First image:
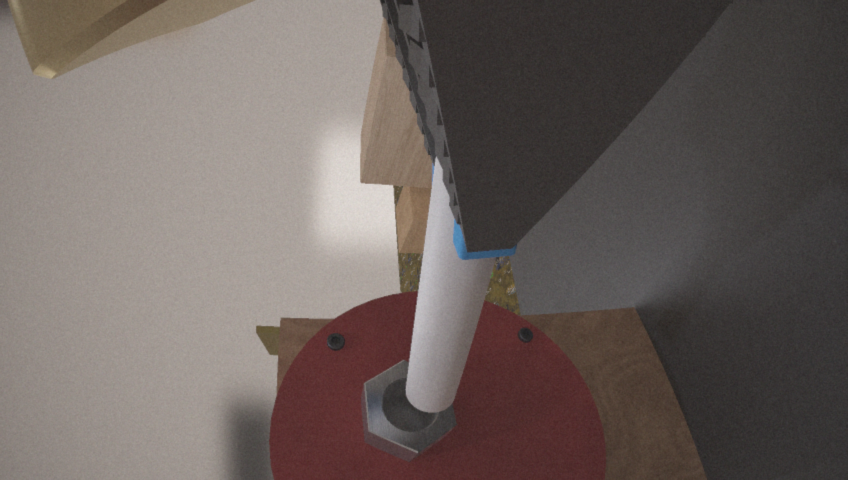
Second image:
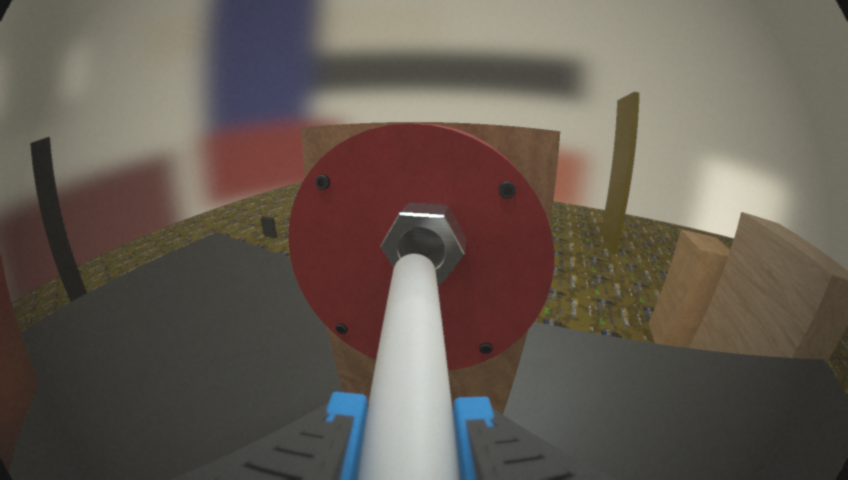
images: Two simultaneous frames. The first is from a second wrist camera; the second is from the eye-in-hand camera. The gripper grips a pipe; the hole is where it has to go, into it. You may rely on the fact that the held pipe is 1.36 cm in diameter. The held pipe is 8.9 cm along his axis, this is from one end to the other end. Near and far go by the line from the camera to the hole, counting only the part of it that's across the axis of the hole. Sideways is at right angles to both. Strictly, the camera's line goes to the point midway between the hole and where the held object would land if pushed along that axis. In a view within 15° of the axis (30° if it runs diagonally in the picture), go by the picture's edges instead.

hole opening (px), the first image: (410, 404)
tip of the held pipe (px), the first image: (430, 391)
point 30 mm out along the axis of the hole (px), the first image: (434, 360)
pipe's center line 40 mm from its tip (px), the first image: (453, 283)
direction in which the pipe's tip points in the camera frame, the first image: [-0.10, 0.82, 0.57]
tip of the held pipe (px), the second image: (414, 273)
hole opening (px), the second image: (421, 250)
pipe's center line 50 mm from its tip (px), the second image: (410, 389)
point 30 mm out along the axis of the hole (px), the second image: (399, 297)
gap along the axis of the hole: 10.4 mm
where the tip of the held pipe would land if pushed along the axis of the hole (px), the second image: (420, 259)
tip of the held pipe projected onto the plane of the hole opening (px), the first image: (422, 403)

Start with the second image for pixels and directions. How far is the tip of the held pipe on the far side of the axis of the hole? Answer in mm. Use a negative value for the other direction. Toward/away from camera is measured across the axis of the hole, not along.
3.4

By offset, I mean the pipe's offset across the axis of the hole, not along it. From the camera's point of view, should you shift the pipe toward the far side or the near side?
The near side

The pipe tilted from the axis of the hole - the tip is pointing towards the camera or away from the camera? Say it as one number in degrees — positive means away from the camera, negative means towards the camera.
8

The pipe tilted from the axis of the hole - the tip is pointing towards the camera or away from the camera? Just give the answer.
away

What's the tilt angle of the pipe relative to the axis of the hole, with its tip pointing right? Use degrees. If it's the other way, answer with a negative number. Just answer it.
-9
